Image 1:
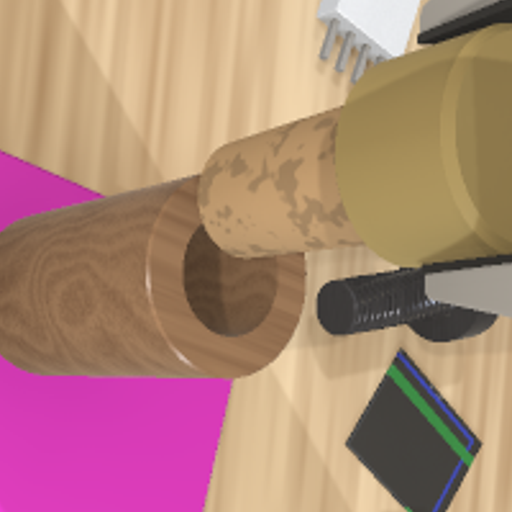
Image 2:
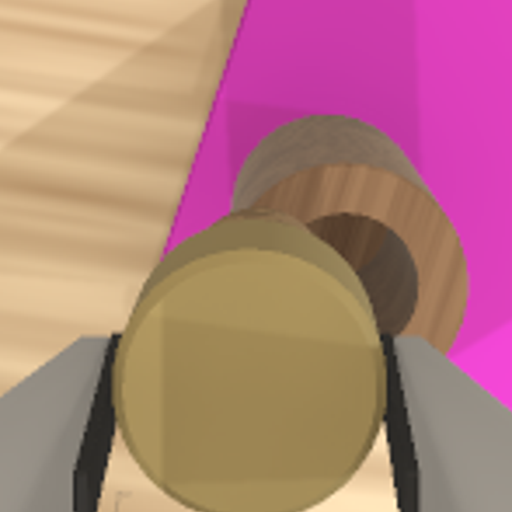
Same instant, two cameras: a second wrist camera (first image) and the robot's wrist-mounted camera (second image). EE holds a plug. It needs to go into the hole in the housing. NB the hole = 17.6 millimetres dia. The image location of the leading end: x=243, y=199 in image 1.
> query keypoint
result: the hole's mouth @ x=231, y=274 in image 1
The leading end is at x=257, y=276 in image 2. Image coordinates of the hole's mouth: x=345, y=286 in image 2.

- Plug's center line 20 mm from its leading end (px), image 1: x=350, y=176
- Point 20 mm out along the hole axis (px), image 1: x=336, y=263
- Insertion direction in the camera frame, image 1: [-0.49, -0.03, 0.87]
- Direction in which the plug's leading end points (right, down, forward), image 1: [-0.49, -0.02, 0.87]
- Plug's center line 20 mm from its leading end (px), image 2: x=254, y=319
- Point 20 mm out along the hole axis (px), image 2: x=355, y=330
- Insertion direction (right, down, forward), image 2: [-0.01, -0.02, 1.00]
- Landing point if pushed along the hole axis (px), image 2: x=257, y=273
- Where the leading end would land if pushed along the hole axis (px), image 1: x=237, y=201
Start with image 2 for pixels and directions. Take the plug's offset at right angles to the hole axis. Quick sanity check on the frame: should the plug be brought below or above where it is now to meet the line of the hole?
Below
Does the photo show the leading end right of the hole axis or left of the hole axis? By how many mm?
10 mm left
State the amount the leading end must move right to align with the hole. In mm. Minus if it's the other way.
10
